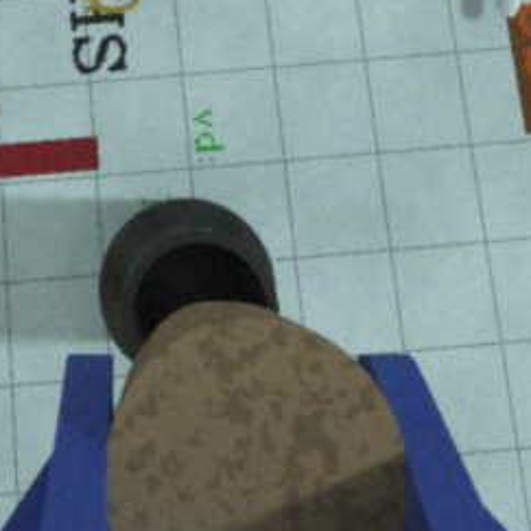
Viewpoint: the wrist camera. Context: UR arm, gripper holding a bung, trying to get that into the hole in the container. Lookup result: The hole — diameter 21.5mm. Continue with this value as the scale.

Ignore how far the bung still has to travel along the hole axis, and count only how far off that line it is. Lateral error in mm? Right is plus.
-1.2 mm

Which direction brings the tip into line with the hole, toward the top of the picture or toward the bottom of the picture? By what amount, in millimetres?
Up, 3.2 mm

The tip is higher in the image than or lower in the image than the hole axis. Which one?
Lower

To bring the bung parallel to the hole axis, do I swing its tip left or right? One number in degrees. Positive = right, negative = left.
0

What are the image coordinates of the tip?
[216, 385]

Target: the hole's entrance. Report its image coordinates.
[200, 311]

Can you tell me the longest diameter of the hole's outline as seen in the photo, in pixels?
141 px

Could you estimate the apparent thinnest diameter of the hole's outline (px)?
133 px

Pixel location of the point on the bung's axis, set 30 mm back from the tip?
[242, 447]

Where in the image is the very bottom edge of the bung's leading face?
[217, 473]

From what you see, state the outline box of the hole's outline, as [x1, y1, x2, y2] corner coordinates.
[133, 242, 267, 383]

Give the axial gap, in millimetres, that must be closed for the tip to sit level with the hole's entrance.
Hard to tell from nearly end-on: roughly 40 to 58 mm. A side view would settle it.

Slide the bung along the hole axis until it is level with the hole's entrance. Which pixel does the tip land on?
[193, 332]

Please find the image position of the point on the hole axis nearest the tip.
[226, 355]
